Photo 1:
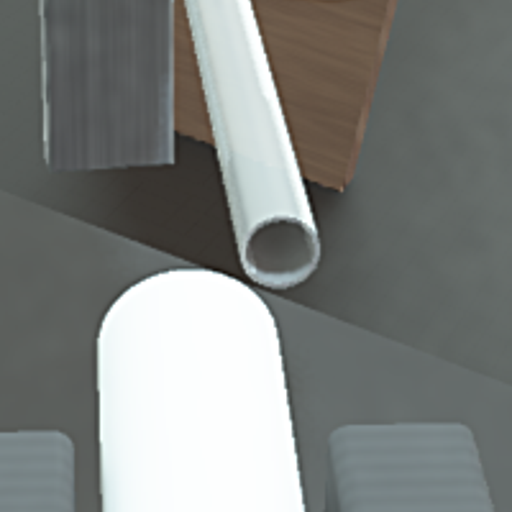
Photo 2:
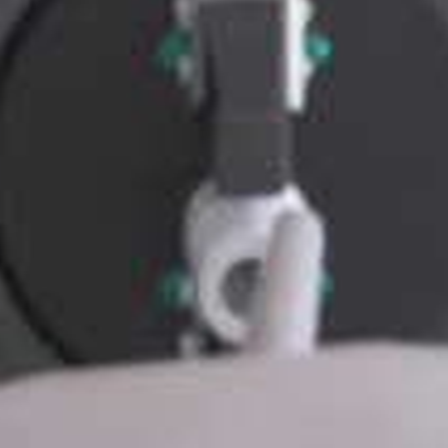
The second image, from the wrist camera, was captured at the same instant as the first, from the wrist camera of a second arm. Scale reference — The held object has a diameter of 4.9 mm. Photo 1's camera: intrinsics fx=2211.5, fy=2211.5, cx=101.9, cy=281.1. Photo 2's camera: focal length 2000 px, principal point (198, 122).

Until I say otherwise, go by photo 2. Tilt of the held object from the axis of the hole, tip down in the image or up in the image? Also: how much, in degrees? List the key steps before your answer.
Tip at (295, 233)
30 mm back along its center line: (284, 300)
If it were straight, that would be at (309, 290)
The difference has a component of 10.4 px down in the image
At about 12.89 px/mm, that's 10.4 / 12.89 = 0.8 mm
Its back end leans asin(0.8 / 30) = 2° that way, so its tip points up in the image
Answer: 2° up
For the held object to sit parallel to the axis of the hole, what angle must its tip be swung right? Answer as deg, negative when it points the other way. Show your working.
Tip at (295, 233)
30 mm back along its center line: (284, 300)
If it were straight, that would be at (309, 290)
The difference has a component of 25.3 px left
At about 13.04 px/mm, that's 25.3 / 13.04 = 1.9 mm
Its back end leans asin(1.9 / 30) = 4° that way, so its tip points right
Answer: -4
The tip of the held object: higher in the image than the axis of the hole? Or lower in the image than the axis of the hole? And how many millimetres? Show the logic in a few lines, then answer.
Tip at (295, 233), hole at (252, 289)
Gap along the axis ≈ 4.2 mm
Pushed straight in, it lands at (293, 227)
Its miss has a component of 62.2 px up in the image
Scale that way ≈ 10.55 px/mm
Offset = 62.2 / 10.55 = 5.9 mm
Answer: 5.9 mm higher
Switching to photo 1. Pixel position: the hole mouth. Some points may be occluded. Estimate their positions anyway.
(187, 344)
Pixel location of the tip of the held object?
(280, 252)
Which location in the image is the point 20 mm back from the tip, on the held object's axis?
(248, 124)
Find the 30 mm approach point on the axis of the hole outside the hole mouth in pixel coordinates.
(167, 121)
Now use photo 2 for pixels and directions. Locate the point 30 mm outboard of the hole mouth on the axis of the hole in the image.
(259, 354)
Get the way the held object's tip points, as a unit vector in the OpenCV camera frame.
[0.07, -0.11, 0.99]
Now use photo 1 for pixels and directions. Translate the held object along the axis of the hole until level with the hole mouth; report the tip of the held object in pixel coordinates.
(286, 287)
